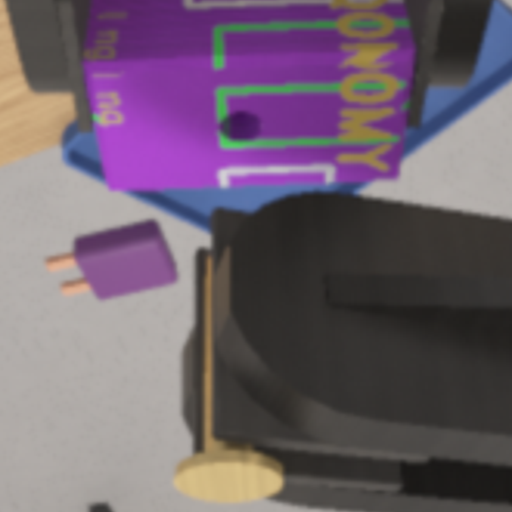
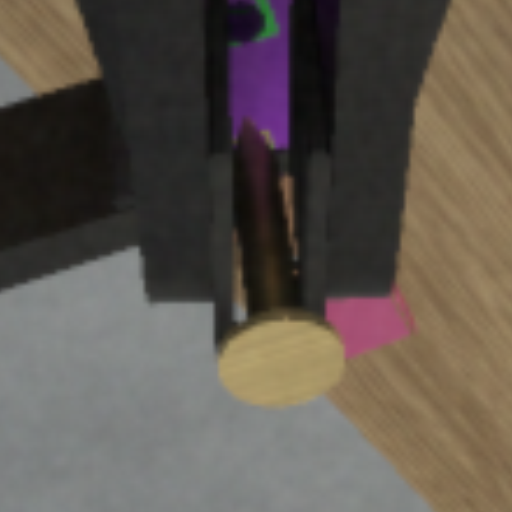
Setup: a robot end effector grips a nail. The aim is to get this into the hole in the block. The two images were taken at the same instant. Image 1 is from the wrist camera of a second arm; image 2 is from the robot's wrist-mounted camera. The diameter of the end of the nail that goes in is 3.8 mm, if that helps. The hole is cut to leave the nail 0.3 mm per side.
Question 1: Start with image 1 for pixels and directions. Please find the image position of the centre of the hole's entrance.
x=240, y=127
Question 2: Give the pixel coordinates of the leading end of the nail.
x=228, y=213
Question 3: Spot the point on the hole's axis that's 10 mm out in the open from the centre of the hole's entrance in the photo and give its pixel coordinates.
x=243, y=201
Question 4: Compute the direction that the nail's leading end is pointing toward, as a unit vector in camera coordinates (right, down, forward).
[0.01, -0.80, 0.60]
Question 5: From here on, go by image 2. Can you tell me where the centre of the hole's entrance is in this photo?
x=239, y=22
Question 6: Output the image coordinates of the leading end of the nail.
x=246, y=118
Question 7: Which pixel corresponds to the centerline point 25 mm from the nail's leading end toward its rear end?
x=279, y=345
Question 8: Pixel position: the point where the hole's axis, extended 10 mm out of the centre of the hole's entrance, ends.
x=244, y=92
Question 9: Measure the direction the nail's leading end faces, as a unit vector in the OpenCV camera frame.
[-0.09, -0.78, 0.62]
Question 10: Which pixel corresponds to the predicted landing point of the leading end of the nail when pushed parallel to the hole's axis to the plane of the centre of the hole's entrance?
x=240, y=36
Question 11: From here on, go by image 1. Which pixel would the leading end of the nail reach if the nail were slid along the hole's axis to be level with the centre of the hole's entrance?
x=227, y=125
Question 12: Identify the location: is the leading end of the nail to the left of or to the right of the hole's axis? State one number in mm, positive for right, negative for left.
-1.4
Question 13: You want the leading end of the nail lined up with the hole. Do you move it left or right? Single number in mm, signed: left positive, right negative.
-1.4
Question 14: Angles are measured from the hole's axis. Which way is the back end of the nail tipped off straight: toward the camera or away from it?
The back end is tipped away from the camera.
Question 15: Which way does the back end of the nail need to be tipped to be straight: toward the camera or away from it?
The back end needs to be tipped toward the camera.
